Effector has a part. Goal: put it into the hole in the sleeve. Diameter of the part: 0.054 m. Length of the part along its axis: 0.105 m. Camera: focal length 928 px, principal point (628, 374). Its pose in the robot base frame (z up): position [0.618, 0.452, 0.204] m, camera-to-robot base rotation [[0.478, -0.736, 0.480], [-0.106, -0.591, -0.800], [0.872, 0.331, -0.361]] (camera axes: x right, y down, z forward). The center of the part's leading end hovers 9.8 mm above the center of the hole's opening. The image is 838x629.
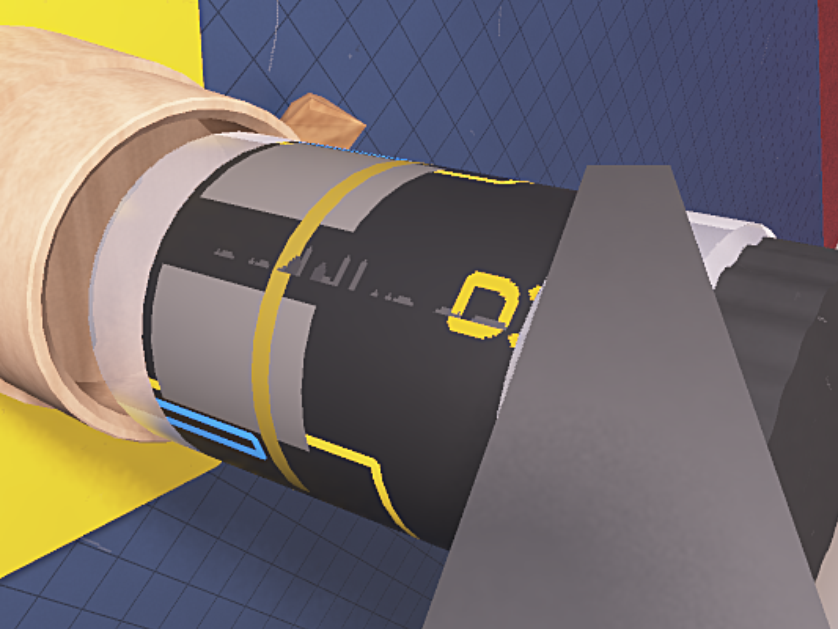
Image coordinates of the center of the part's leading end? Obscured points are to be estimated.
(232, 291)
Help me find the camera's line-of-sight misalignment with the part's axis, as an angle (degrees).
42
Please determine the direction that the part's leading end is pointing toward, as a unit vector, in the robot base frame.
[-0.05, -0.10, -0.99]
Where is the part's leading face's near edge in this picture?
(105, 239)
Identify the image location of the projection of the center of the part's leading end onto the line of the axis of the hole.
(246, 294)
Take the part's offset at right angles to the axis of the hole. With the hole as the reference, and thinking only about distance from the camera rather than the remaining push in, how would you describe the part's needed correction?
Further from the camera
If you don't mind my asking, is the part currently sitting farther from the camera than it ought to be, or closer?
closer
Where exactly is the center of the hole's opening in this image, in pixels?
(206, 277)
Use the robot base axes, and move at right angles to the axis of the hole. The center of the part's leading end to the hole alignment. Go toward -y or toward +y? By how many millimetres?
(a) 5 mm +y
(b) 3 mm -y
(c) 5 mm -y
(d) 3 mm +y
b
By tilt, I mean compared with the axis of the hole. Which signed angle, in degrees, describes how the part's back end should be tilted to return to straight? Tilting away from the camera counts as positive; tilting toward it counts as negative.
+4°
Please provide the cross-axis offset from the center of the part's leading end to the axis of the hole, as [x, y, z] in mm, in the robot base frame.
[1.7, -2.5, 0.0]
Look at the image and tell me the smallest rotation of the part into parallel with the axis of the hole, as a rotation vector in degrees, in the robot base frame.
[6, -3, 0]
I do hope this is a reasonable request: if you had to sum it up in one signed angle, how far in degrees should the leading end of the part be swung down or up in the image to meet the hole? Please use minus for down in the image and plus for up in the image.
+5°
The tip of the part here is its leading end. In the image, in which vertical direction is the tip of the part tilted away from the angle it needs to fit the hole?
Down
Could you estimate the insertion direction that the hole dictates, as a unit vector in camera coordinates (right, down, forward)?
[-0.87, -0.33, 0.36]
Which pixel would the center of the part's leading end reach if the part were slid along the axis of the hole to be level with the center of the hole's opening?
(192, 274)
